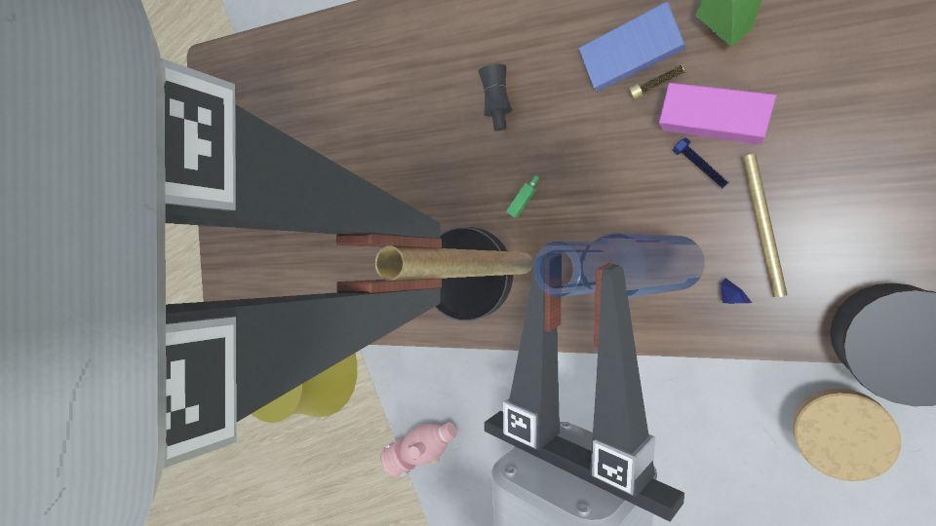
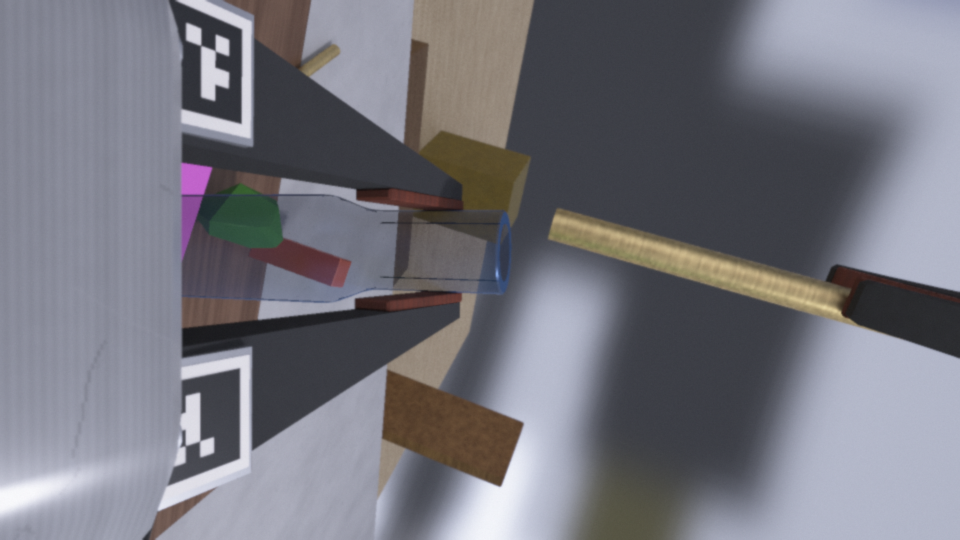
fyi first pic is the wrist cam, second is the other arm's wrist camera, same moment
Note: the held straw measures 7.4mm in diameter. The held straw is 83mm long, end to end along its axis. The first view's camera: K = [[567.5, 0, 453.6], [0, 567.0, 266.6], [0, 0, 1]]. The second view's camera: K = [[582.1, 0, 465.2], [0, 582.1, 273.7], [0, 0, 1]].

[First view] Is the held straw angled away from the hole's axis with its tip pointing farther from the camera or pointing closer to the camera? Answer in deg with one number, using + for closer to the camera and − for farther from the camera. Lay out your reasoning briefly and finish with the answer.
If it were straight, the held straw would be seen about 35° from end-on
It's seen about 20° from end-on
Its rear end leans 35 - 20 = 15° closer to the camera, so its tip points farther from the camera
Answer: -15
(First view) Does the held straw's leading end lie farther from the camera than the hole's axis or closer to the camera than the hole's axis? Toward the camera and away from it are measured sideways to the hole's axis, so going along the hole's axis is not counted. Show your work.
The first view: tip at [522, 263], hole at [555, 269]
The second view: tip at [552, 223], hole at [504, 252]
Let g be the gap along the axis, d the offset away from the first view's camera, and s the offset downward in the first view
s ≈ -2.6 mm
In the first view it looks 11.1 mm out along the axis: 0.53 g + 0.85 d + 0.01 s = 11.1
In the second view it looks 10.8 mm out along the axis: 0.99 g - 0.04 d - 0.16 s = 10.8
Solving: g = 10.7 mm, d = 6.4 mm
Answer: farther
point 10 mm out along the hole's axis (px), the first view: [540, 270]
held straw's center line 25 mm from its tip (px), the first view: [494, 263]
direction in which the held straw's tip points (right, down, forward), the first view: [0.45, -0.01, 0.89]
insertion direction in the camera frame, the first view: [0.67, -0.03, 0.74]
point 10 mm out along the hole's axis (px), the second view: [548, 253]
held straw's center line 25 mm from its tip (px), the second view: [661, 253]
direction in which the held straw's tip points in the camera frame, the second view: [-0.95, -0.28, 0.15]
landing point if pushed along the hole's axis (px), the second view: [506, 223]
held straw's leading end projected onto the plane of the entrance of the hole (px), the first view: [540, 262]
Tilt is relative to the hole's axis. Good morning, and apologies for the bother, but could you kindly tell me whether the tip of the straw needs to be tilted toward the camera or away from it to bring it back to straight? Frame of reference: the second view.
Away
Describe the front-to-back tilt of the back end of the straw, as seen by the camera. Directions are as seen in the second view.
Leaning away from the camera
